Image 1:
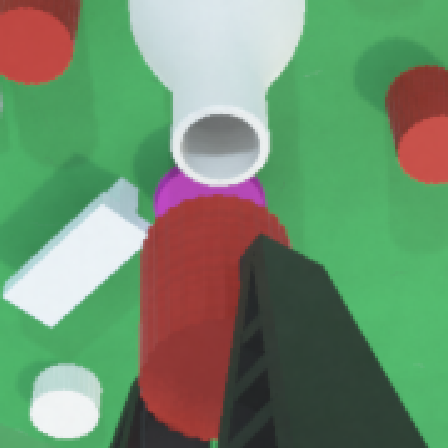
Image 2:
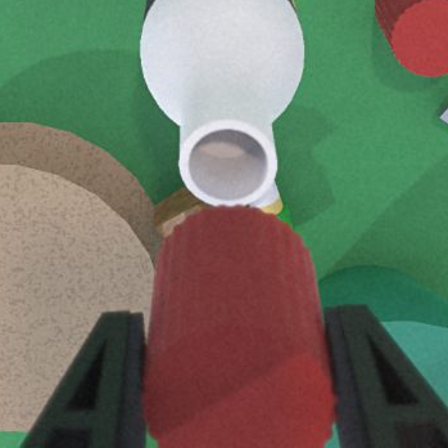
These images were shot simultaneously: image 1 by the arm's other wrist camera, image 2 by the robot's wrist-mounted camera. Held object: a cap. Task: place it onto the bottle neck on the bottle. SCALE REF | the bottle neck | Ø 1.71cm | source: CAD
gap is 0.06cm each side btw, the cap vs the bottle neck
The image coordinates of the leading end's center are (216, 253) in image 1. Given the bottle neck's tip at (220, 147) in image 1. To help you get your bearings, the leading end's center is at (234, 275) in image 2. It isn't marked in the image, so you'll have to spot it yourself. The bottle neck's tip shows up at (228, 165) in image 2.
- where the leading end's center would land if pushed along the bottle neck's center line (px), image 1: (214, 144)
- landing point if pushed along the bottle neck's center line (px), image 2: (228, 171)
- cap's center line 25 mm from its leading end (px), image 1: (223, 369)
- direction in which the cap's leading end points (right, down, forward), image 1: [-0.05, -0.54, 0.84]
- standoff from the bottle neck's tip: 30 mm
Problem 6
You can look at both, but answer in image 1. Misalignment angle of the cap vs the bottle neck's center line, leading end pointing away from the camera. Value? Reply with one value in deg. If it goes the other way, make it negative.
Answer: 0
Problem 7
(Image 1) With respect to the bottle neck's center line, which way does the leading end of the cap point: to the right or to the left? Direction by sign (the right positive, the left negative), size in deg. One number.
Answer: -2
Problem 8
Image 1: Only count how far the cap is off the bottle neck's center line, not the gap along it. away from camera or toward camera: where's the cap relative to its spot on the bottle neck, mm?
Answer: toward camera, 1 mm
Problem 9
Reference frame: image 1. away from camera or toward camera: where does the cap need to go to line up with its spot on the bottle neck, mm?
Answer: away from camera, 1 mm
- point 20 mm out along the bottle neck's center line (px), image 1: (222, 217)
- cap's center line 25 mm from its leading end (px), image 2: (237, 395)
